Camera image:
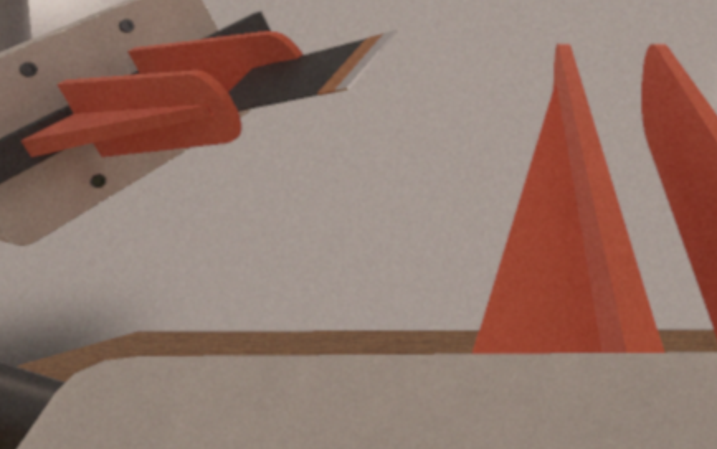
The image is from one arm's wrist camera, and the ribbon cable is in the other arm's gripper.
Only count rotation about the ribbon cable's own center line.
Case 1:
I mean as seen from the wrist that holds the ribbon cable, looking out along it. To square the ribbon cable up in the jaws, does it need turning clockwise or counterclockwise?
counterclockwise
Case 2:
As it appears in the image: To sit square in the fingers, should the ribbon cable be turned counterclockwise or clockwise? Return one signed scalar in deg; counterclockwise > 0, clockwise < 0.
-12.1
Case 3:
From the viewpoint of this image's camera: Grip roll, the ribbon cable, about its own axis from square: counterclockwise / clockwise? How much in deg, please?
counterclockwise, 12.1 deg
